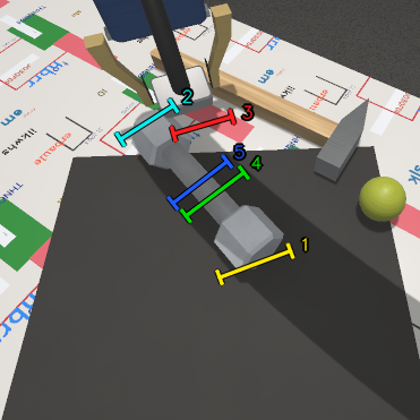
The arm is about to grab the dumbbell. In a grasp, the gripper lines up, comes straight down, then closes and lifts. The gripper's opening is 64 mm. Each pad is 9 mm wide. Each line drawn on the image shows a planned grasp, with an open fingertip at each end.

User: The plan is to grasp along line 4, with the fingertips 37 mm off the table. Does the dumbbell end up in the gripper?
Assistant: No
